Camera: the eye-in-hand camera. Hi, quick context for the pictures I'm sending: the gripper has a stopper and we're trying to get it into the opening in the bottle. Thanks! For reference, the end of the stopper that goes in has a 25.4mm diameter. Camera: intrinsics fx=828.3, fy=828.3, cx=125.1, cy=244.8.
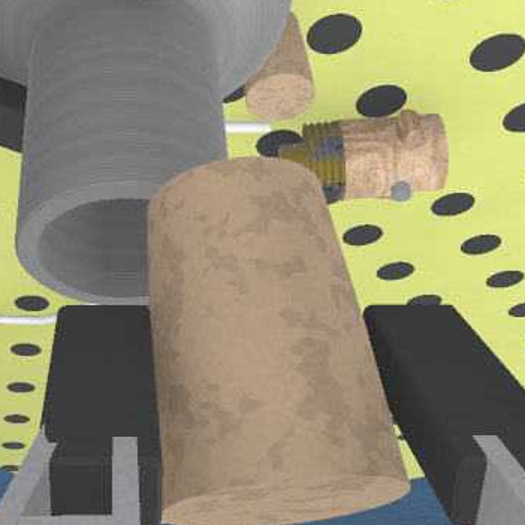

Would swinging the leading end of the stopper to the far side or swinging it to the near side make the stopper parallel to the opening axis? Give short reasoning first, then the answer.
Leading end at [233, 206]
30 mm back along its center line: [271, 433]
If it were straight, that would be at [255, 424]
The difference has a component of 11.2 px to the far side
At about 3.43 px/mm, that's 11.2 / 3.43 = 3.3 mm
Its back end leans asin(3.3 / 30) = 6° that way, so its leading end points to the near side
=> far side

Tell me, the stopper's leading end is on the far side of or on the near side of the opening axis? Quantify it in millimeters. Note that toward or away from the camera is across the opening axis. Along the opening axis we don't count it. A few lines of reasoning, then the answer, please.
Leading end at [233, 206], opening at [125, 252]
Gap along the axis ≈ 1.6 mm
Pushed straight in, it lands at [232, 196]
Its miss has a component of 50.2 px to the near side
Scale that way ≈ 4.21 px/mm
Offset = 50.2 / 4.21 = 11.9 mm
=> near side, 11.9 mm

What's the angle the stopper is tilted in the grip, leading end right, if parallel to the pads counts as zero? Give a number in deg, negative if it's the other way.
-4

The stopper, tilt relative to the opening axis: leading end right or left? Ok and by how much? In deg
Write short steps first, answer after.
Leading end at [233, 206]
30 mm back along its center line: [271, 433]
If it were straight, that would be at [255, 424]
The difference has a component of 17.4 px right
At about 9.04 px/mm, that's 17.4 / 9.04 = 1.9 mm
Its back end leans asin(1.9 / 30) = 4° that way, so its leading end points left
=> left, 4°

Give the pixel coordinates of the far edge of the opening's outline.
[132, 297]

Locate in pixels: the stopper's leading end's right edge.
[320, 196]

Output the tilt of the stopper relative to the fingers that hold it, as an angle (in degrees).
40°

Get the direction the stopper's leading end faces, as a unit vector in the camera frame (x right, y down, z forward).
[-0.08, -0.88, 0.47]

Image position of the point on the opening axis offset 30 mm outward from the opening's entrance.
[127, 453]

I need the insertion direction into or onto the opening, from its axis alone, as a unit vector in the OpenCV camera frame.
[-0.01, -0.83, 0.56]

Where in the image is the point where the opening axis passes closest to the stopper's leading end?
[125, 261]
